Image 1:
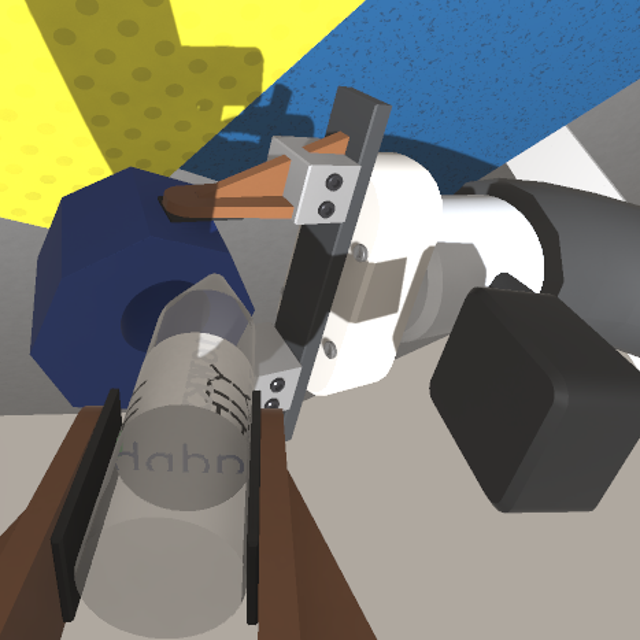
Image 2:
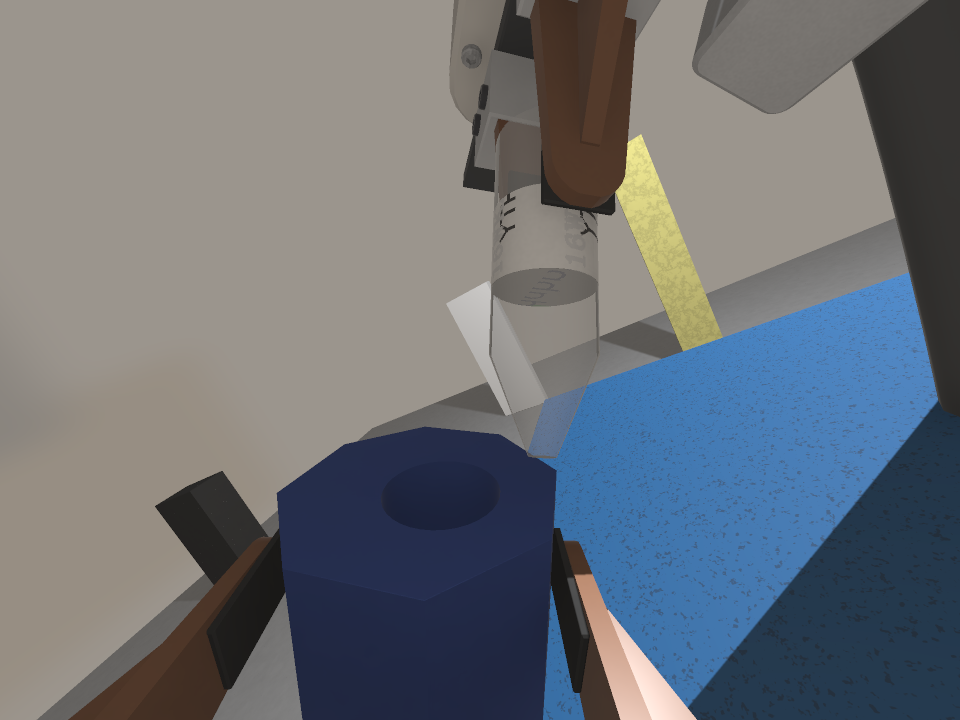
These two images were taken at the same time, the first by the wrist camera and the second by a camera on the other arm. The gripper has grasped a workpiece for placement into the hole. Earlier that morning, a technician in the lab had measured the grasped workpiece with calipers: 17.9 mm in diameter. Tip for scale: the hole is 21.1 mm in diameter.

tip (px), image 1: [215, 282]
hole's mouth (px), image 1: [166, 317]
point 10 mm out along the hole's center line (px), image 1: [175, 348]
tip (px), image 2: [542, 456]
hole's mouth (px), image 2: [441, 490]
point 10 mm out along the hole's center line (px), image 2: [440, 438]
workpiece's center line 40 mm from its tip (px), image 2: [543, 224]
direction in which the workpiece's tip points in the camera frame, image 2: [-0.04, 0.98, -0.17]
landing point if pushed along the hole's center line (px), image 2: [539, 511]
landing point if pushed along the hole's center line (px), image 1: [203, 256]

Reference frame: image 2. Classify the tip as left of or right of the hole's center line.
right

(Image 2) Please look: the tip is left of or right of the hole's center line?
right

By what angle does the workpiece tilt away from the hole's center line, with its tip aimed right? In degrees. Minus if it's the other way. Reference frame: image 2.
-1

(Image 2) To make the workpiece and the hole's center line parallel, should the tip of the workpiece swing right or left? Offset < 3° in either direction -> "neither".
neither

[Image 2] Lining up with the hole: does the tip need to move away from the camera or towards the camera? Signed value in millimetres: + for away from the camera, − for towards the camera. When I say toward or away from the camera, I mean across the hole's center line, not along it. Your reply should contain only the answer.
5.5

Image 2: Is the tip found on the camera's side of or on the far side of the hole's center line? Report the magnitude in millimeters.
camera's side, 5.5 mm

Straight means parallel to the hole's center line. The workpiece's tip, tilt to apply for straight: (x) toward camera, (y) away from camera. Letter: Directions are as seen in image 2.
y
